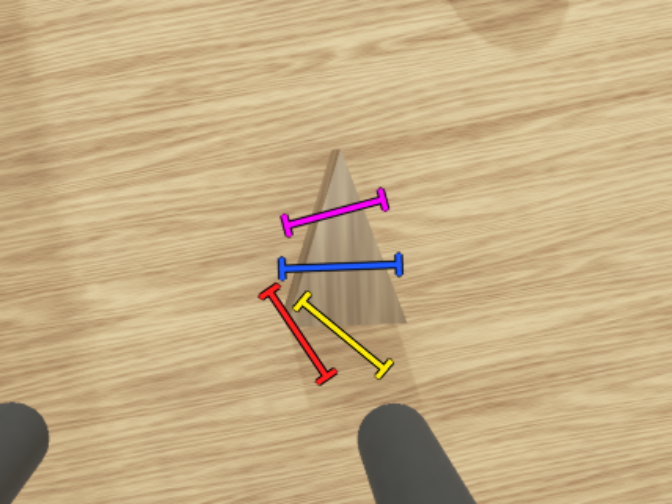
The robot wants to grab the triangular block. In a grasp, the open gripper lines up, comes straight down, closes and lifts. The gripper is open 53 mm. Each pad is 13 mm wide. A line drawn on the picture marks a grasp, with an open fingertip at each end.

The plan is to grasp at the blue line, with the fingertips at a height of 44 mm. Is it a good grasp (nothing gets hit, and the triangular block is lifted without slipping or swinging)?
No
